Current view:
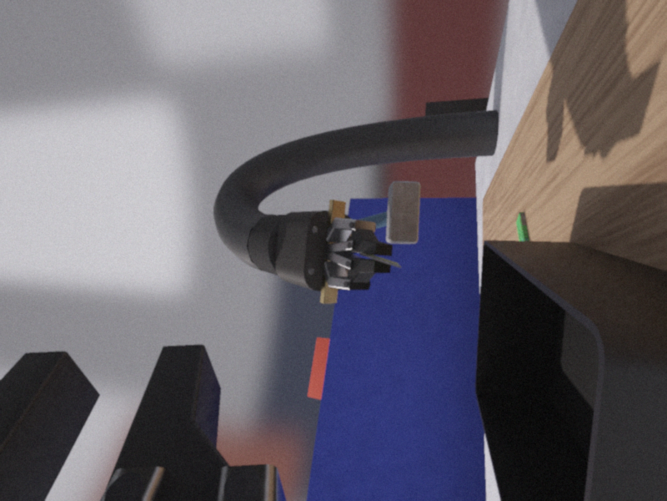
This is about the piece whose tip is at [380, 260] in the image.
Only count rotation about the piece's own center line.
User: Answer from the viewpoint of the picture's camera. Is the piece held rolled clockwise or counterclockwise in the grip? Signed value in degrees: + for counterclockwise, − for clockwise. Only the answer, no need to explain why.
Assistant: -12.6
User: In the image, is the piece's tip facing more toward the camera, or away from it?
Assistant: toward
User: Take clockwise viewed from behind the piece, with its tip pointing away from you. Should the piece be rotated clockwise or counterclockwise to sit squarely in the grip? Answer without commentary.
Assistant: clockwise
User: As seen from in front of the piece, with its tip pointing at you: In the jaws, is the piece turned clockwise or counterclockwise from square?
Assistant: clockwise
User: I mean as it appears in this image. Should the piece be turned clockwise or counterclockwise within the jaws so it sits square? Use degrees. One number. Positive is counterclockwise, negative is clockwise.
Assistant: 12.6
